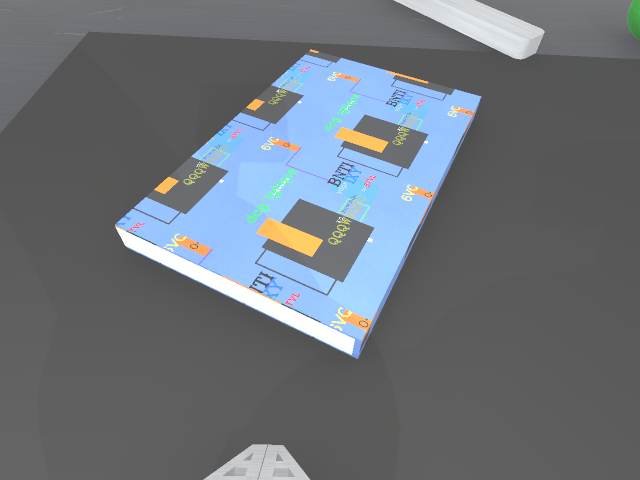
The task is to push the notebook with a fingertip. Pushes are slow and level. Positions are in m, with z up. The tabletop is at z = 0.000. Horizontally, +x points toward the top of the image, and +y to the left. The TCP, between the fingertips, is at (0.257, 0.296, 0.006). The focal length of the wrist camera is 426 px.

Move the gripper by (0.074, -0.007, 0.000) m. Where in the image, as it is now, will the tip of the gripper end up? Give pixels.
(304, 242)

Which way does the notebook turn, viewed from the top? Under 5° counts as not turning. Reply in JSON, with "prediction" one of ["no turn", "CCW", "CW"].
{"prediction": "no turn"}

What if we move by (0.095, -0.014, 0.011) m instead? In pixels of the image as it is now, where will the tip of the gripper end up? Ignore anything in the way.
(323, 181)
